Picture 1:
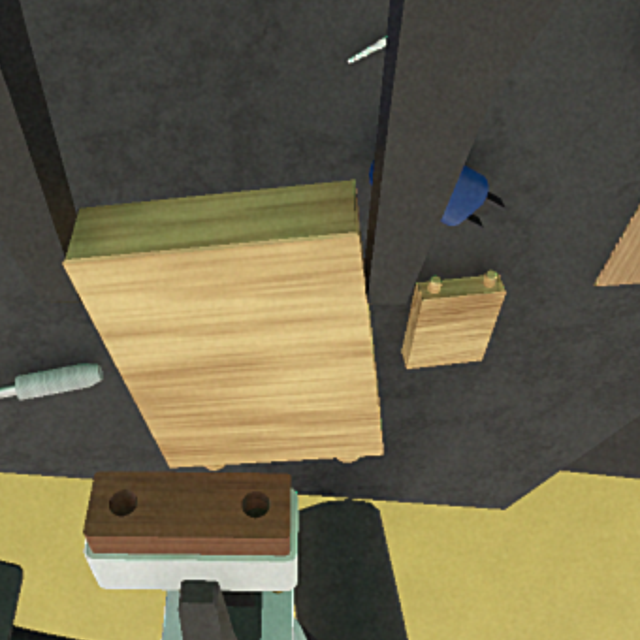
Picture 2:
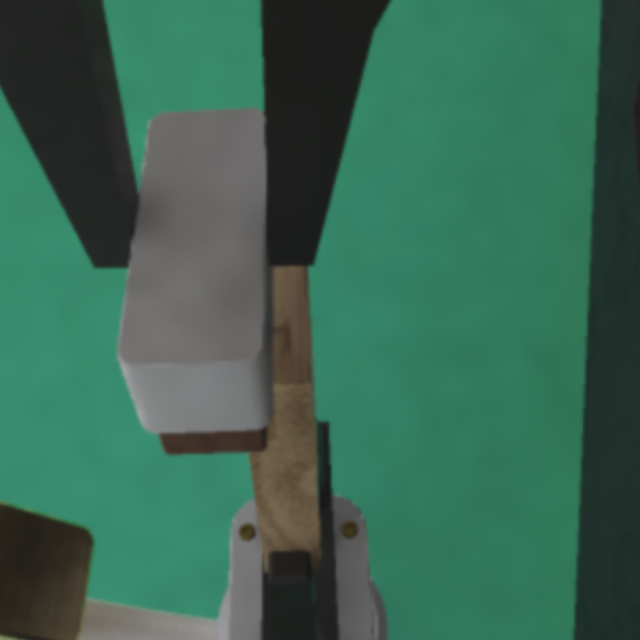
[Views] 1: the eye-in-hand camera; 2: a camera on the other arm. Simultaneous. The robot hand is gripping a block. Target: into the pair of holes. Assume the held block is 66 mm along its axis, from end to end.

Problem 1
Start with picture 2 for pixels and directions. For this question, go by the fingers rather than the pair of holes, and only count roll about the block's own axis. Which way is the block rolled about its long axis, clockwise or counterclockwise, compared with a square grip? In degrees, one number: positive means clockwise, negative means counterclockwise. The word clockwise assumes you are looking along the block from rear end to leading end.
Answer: 0

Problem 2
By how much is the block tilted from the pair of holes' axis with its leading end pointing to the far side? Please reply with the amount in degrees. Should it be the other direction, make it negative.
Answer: 8

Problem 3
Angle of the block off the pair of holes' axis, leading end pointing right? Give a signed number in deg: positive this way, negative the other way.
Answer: 1

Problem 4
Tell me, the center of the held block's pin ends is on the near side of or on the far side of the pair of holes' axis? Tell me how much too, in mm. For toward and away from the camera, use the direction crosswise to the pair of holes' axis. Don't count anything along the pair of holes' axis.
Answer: Far side, 17.5 mm

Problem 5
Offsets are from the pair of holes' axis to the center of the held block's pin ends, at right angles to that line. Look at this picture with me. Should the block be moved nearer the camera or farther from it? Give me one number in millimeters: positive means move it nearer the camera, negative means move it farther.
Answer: +17.5 mm
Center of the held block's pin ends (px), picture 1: [281, 455]
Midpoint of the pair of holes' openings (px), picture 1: [189, 503]
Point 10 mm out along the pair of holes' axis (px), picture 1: [184, 480]
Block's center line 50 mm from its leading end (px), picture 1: [232, 294]
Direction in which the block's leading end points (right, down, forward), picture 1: [0.15, 0.66, 0.73]
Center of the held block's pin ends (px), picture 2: [272, 260]
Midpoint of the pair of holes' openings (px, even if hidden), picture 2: [220, 328]
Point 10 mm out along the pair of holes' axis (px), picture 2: [227, 365]
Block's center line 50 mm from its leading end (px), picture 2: [288, 440]
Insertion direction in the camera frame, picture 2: [-0.06, -0.65, -0.76]
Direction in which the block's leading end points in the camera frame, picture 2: [-0.06, -0.75, -0.66]
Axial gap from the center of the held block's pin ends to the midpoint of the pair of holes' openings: 6.9 mm
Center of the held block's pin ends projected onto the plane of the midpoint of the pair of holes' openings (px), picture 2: [269, 233]
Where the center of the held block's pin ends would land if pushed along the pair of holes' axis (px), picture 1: [281, 471]

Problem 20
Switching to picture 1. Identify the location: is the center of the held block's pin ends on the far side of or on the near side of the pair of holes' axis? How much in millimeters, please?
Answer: Far side, 4.3 mm
